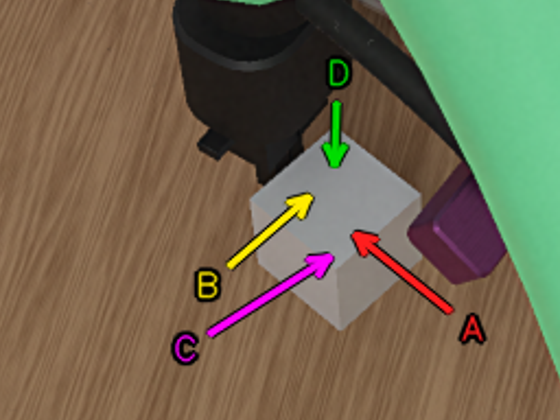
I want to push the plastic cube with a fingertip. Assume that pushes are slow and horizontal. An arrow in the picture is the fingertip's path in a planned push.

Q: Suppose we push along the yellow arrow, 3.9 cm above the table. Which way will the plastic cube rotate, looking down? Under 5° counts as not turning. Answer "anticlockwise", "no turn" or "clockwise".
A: clockwise
